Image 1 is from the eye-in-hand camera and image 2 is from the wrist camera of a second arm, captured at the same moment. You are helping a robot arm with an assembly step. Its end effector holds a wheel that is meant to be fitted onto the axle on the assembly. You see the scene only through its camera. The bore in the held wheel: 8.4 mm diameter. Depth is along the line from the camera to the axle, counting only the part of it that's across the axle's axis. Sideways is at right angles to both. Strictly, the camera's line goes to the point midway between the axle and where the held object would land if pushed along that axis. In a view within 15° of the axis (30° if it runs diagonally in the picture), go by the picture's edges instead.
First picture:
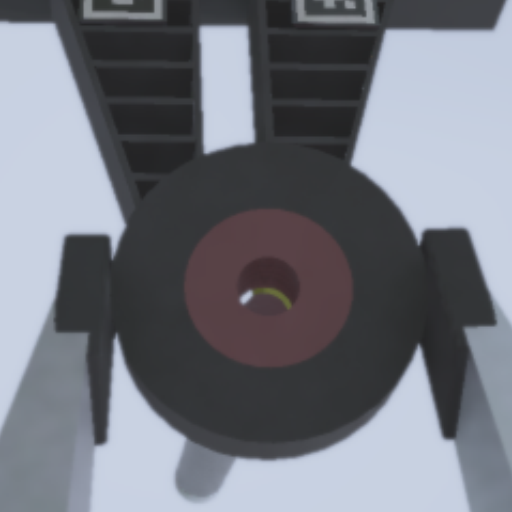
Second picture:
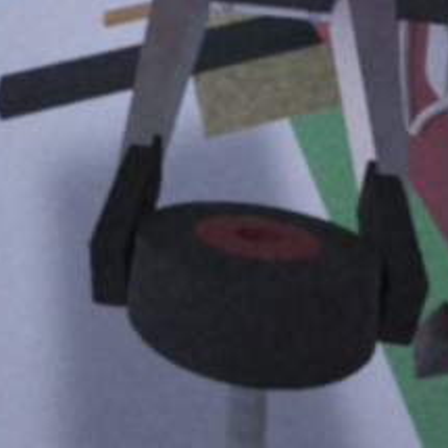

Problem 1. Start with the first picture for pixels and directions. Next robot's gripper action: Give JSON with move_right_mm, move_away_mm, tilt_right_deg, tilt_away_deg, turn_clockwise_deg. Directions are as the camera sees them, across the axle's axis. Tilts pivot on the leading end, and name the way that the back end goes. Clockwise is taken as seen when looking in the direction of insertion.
{"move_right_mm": 0.1, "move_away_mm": 0.5, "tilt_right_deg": 4, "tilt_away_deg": 1, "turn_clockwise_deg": 0}
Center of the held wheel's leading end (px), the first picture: (264, 315)
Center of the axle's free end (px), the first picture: (264, 316)
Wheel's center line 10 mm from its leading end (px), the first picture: (267, 293)
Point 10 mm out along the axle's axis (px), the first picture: (273, 295)
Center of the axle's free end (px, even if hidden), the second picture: (247, 331)
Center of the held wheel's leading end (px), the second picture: (250, 316)
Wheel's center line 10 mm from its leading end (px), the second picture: (256, 253)
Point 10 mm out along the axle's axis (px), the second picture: (249, 265)
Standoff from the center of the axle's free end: 2 mm
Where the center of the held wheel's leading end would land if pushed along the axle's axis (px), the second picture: (249, 329)
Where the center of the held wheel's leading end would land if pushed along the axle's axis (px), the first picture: (262, 319)

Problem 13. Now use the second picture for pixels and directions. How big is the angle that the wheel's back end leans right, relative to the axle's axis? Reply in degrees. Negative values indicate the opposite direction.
4

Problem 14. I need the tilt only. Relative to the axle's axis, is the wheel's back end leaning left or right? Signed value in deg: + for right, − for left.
4

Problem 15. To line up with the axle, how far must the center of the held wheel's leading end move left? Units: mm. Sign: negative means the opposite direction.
0
